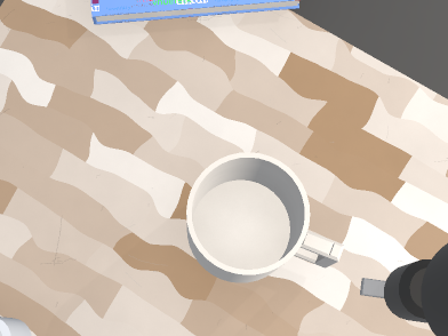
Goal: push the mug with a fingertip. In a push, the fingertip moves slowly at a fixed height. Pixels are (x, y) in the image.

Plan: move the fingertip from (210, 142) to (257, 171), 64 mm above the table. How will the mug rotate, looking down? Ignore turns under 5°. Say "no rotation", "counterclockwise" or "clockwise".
clockwise
